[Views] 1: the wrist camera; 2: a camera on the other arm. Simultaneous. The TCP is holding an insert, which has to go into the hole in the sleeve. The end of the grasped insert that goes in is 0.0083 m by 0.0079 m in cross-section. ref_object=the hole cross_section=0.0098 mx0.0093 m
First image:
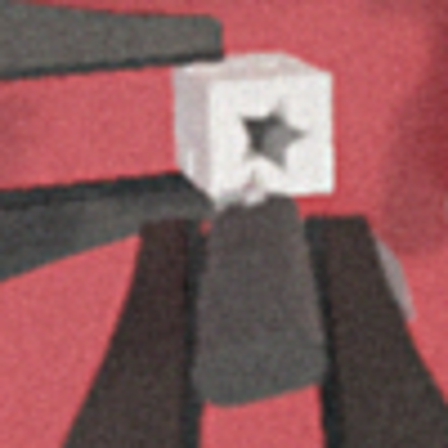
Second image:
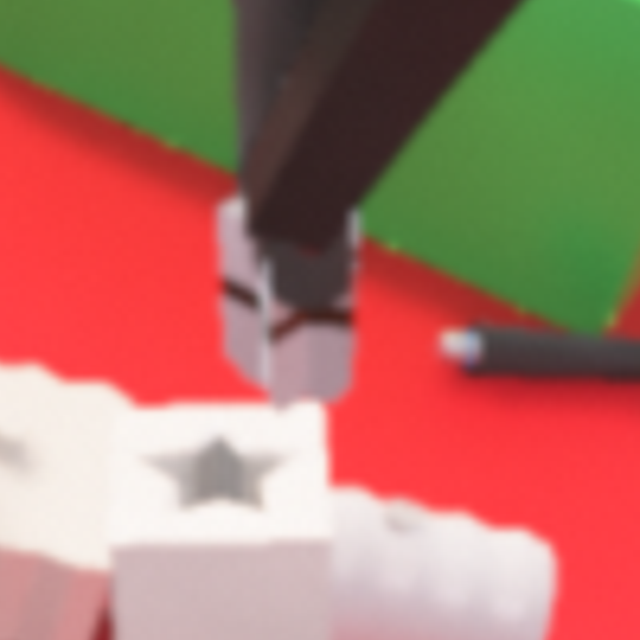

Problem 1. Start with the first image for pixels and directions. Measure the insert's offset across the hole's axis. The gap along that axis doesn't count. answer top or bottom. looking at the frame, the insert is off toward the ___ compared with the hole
bottom

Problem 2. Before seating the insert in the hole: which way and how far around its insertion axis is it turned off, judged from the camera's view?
counterclockwise 13°

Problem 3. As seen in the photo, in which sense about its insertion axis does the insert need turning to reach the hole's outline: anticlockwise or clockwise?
clockwise

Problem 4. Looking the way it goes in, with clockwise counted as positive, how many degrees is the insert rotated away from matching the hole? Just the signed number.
-13

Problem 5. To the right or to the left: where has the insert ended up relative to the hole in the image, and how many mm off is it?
To the left, 4.8 mm

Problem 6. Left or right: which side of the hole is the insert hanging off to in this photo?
left

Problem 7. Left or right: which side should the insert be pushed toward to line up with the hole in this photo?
right

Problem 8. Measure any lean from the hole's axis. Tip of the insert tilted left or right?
Right

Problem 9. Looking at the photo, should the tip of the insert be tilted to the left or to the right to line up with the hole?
To the left.
